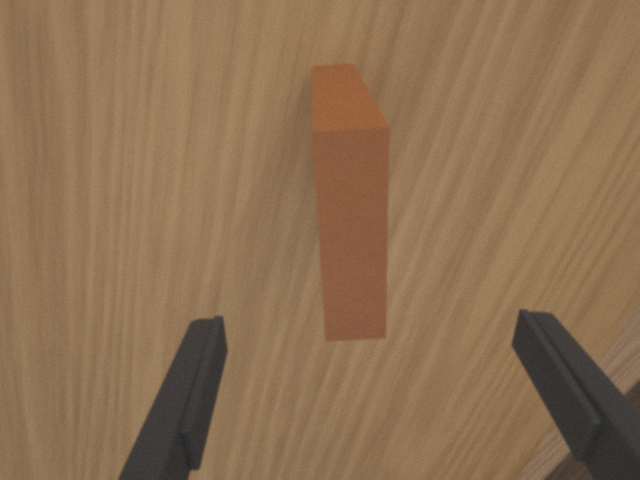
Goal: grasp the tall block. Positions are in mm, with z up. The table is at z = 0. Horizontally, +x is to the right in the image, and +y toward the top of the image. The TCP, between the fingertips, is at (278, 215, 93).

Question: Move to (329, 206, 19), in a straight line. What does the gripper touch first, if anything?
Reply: The tall block
